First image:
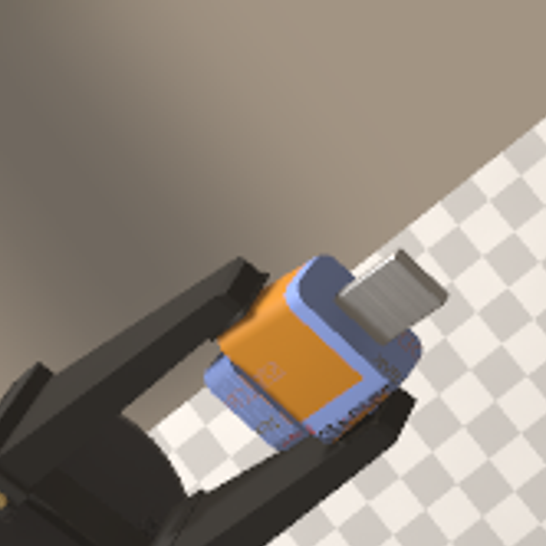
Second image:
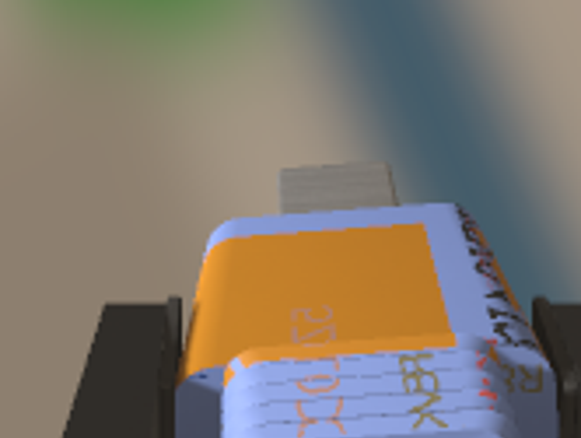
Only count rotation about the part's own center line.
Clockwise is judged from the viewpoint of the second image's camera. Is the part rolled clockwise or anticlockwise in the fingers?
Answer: anticlockwise
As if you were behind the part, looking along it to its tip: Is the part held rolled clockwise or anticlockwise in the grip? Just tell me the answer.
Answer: anticlockwise
